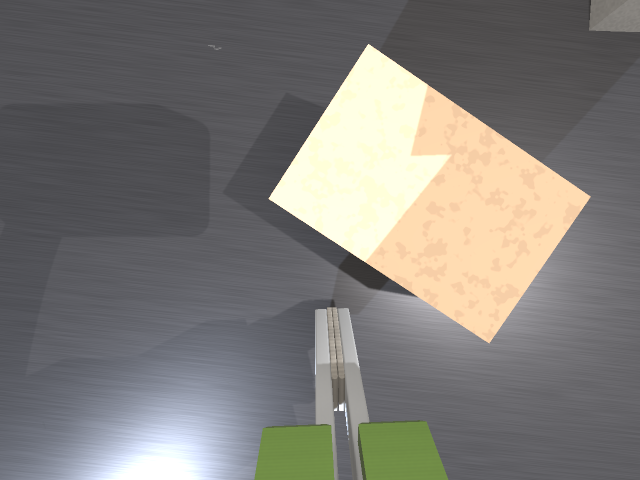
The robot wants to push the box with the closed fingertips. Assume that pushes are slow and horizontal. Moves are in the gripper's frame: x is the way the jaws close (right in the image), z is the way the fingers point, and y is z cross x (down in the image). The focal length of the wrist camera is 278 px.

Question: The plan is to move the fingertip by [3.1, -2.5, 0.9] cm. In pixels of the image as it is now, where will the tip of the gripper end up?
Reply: [408, 251]

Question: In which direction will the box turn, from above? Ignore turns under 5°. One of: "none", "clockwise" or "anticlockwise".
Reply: anticlockwise
